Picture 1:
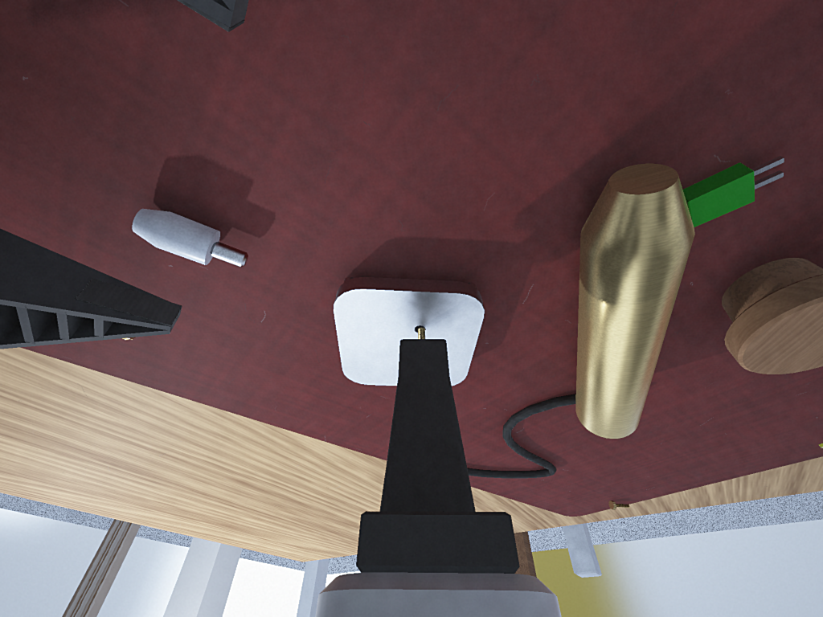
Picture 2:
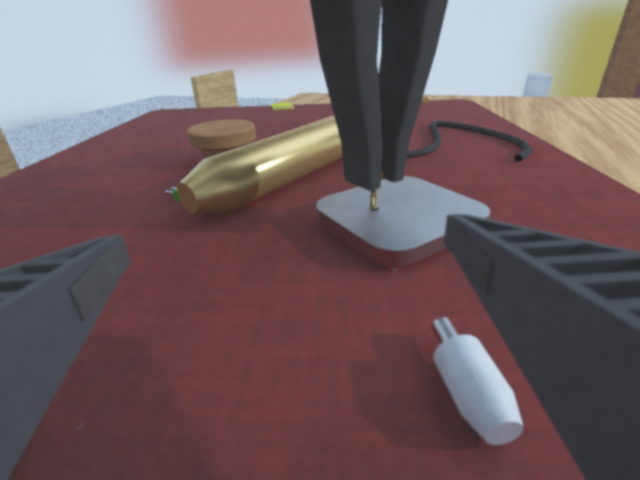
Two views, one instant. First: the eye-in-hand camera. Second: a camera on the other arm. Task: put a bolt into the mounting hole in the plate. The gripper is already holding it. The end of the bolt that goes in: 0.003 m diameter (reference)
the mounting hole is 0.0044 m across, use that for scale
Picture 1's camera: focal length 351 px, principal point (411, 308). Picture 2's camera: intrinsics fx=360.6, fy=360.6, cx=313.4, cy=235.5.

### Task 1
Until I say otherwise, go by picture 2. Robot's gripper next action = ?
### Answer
It's lined up and straight, so push it straight in.
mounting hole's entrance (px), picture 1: (420, 329)
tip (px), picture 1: (421, 329)
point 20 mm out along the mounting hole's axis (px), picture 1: (420, 370)
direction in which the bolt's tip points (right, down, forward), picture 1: [0.01, -0.71, 0.71]
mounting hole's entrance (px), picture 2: (374, 208)
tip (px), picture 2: (373, 207)
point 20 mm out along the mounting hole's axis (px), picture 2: (376, 165)
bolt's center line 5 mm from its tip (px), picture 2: (373, 197)
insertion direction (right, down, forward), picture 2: [0.04, 0.87, 0.50]
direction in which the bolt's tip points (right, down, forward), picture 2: [0.04, 0.86, 0.50]
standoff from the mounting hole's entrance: 0.2 mm
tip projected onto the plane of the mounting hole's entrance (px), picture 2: (373, 208)
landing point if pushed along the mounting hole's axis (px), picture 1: (421, 329)
